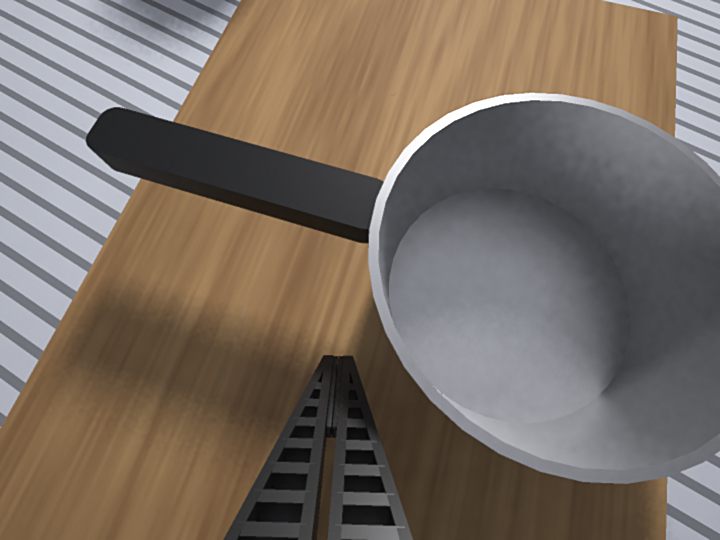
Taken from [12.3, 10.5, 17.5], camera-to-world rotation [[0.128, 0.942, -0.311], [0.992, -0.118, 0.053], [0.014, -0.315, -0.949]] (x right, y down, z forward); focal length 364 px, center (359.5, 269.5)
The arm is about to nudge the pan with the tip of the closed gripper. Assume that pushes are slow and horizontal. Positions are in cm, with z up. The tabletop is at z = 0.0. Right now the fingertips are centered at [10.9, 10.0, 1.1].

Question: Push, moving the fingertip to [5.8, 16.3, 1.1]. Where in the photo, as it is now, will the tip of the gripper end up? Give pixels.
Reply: [454, 236]

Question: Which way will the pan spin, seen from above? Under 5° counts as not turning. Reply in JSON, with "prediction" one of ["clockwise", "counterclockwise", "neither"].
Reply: {"prediction": "clockwise"}

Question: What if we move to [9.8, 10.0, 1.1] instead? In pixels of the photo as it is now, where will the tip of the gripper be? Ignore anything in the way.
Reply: [337, 334]

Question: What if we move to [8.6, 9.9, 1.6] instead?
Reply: [329, 305]

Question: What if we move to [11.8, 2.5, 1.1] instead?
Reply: [164, 403]

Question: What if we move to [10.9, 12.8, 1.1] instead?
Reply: [401, 352]
